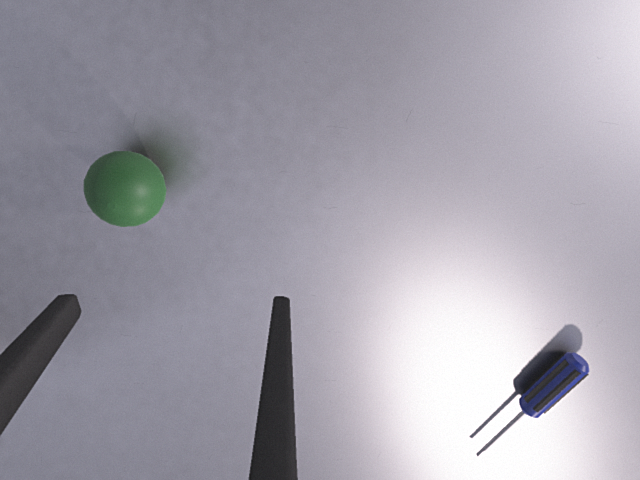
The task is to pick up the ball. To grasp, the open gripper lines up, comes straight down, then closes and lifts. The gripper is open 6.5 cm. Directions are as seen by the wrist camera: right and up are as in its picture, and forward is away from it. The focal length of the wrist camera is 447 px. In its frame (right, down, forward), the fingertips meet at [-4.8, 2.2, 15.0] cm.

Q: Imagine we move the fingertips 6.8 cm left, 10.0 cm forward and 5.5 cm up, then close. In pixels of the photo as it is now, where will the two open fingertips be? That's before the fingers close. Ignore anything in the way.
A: [54, 180] and [171, 182]

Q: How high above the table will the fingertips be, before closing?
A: 2.2 cm

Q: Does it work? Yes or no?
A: Yes

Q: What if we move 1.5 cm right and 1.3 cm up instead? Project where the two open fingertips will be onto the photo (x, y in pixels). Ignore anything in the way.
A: [124, 264] and [318, 267]

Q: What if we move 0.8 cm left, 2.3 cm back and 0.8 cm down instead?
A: [8, 343] and [237, 345]
